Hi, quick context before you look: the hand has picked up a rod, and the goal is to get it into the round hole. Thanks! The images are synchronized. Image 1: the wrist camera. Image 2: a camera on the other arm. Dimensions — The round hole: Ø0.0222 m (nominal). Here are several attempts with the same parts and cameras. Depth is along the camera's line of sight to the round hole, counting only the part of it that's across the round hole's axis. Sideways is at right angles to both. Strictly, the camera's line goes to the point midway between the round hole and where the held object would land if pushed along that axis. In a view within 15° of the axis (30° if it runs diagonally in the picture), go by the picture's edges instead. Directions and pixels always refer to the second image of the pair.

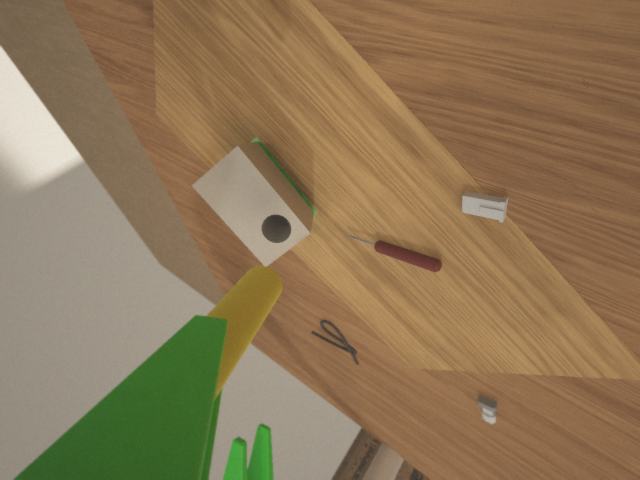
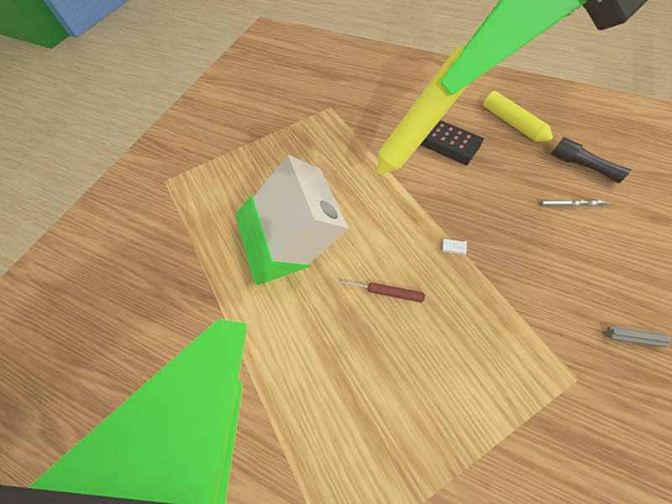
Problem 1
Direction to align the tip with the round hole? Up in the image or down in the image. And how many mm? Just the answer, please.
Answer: Up, 7.0 mm
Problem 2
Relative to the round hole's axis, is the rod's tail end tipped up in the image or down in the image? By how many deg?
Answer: Up, 9°
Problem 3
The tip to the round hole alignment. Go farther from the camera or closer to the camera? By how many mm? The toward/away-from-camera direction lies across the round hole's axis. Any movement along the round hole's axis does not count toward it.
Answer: Farther, 8.0 mm
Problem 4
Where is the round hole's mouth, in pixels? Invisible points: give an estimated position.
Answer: (329, 209)
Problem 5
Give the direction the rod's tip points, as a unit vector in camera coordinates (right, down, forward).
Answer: [-0.53, 0.65, 0.55]

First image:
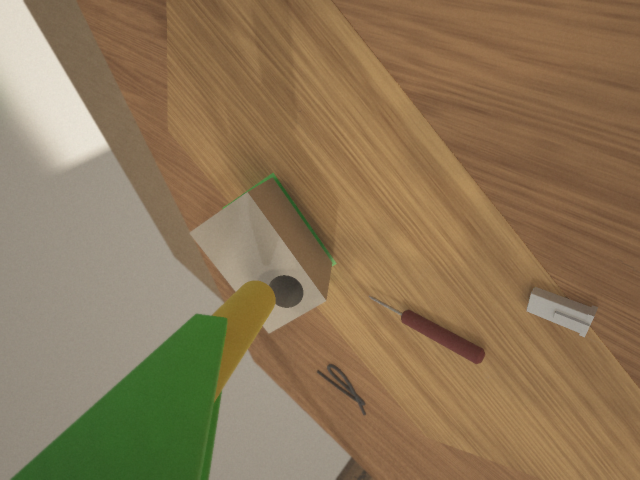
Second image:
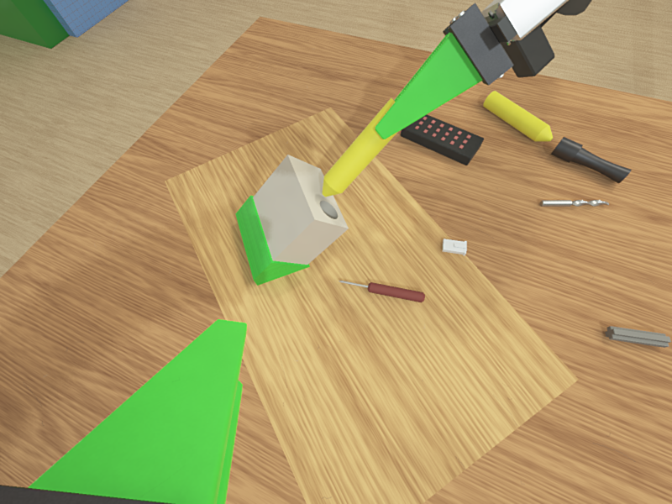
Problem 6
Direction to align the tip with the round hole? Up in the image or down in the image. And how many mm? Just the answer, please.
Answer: Down, 12.7 mm
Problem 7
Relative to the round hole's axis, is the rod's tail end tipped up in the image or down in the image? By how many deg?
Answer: Up, 3°
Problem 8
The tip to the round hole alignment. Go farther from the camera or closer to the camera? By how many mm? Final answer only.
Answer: Farther, 0.2 mm
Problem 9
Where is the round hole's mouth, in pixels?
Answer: (329, 209)
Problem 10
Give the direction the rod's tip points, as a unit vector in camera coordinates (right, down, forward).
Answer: [-0.65, 0.64, 0.42]

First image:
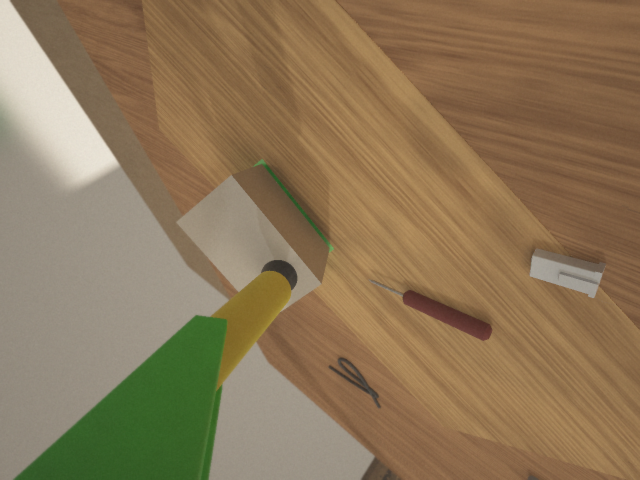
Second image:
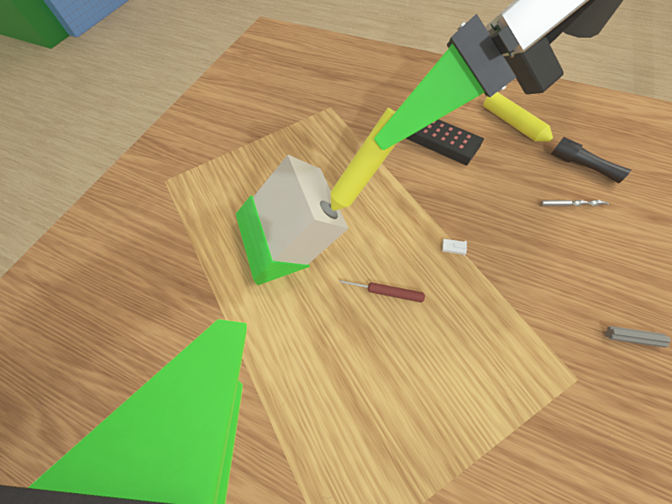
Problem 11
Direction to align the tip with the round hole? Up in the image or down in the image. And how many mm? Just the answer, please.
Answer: Up, 2.2 mm
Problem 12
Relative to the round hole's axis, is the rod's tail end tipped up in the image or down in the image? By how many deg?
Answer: Up, 10°
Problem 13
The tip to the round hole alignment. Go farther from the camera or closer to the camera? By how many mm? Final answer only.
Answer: Closer, 0.2 mm
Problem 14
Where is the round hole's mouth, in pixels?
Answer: (329, 209)
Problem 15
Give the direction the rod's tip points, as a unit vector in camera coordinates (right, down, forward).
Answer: [-0.53, 0.66, 0.53]

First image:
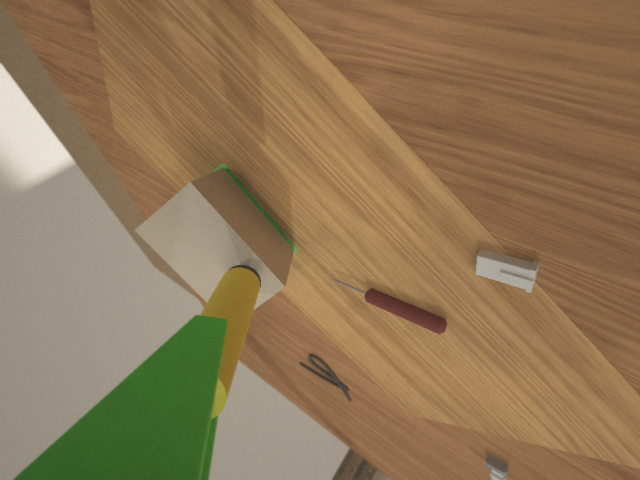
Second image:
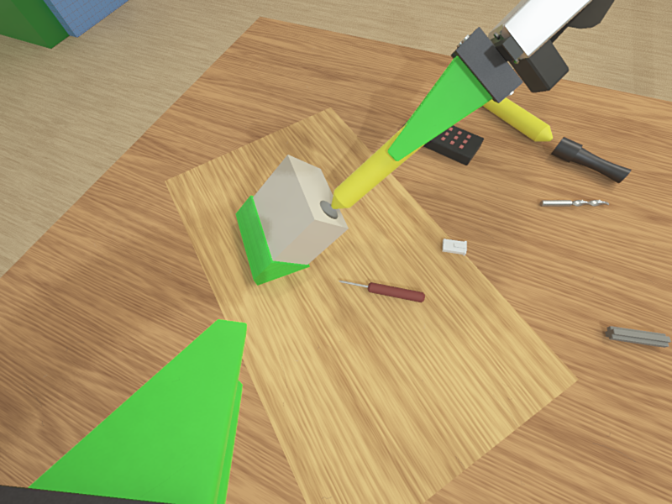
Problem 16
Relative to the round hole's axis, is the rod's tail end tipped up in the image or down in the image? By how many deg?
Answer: Down, 2°
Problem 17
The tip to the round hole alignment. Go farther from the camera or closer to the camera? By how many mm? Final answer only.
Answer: Closer, 5.0 mm
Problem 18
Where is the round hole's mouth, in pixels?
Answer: (329, 209)
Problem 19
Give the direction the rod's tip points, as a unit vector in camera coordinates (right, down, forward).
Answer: [-0.69, 0.54, 0.48]

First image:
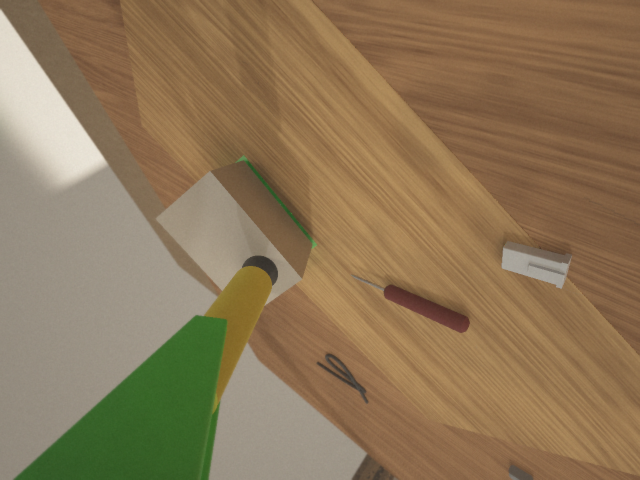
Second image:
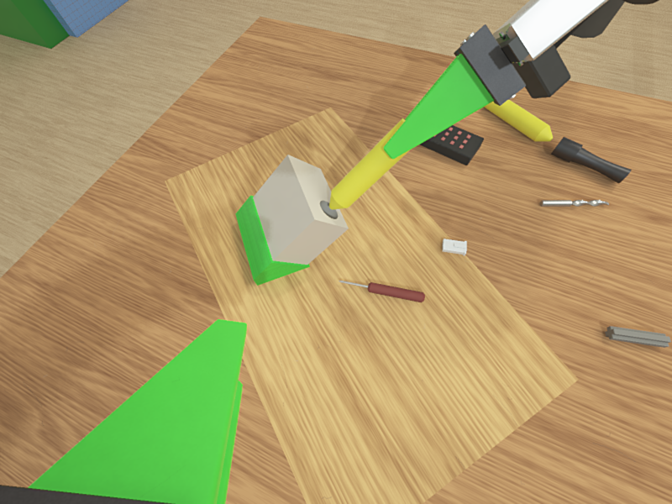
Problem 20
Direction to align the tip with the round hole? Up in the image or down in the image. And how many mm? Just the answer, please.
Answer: Down, 0.1 mm
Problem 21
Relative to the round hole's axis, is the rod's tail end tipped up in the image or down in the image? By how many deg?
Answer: 0°
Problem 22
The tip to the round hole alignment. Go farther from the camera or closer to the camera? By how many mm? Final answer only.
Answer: Closer, 0.1 mm
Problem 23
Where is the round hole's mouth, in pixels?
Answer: (329, 209)
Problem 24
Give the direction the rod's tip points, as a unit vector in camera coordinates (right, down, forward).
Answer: [-0.66, 0.56, 0.51]
